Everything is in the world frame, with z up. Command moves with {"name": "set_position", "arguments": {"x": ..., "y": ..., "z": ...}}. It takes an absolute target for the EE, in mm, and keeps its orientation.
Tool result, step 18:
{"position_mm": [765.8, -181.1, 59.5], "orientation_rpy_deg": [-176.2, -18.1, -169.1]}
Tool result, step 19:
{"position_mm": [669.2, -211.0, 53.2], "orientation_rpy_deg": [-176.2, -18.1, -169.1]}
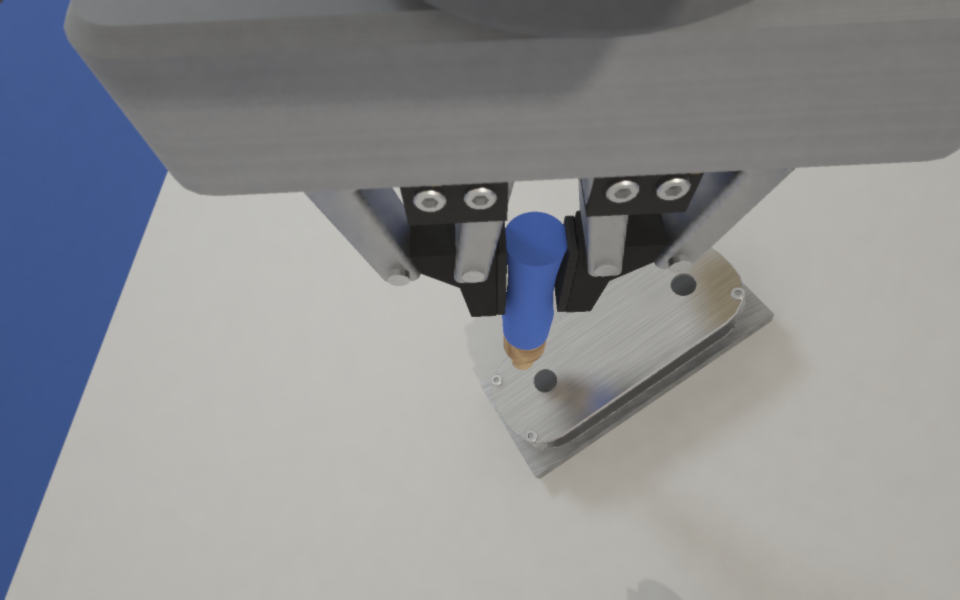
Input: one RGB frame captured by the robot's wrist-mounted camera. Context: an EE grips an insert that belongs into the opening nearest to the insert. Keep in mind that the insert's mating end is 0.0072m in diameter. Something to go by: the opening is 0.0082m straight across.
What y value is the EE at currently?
-211.0 mm

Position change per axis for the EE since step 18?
[-96.6, -29.9, -6.3]
